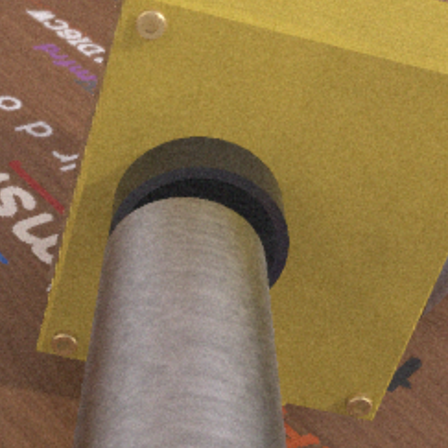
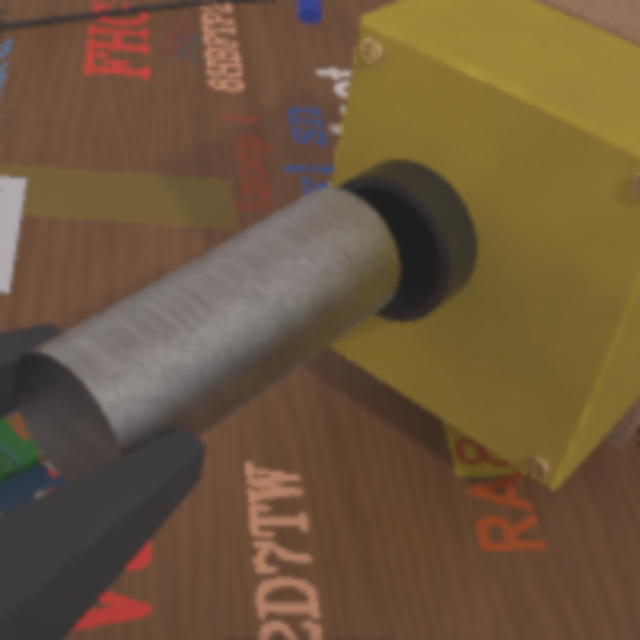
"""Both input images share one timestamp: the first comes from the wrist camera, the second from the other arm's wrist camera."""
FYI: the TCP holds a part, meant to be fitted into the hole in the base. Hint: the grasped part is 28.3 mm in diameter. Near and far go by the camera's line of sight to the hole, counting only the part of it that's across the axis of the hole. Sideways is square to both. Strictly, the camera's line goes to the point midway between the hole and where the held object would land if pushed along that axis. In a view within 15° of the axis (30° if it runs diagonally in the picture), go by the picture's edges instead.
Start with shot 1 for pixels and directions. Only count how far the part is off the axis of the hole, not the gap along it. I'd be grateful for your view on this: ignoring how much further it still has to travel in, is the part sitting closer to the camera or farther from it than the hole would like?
closer
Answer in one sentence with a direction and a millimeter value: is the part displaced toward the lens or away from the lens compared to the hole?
It is displaced 3.6 mm toward the lens.
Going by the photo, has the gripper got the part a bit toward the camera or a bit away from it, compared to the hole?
A bit toward the camera, 3.6 mm.
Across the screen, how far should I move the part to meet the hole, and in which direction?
2.6 mm to the right
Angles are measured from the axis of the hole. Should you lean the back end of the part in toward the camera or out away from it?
toward
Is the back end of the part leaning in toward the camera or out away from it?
away
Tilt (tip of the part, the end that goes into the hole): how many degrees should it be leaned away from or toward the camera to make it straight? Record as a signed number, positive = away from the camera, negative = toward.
2°
